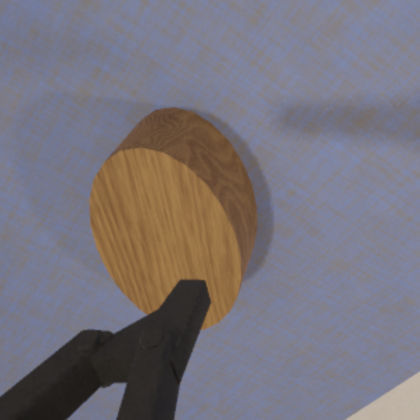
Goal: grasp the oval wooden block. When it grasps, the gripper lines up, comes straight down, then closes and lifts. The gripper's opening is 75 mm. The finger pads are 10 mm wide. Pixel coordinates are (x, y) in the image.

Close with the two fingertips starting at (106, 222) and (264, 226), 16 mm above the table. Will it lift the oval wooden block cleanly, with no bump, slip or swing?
Yes
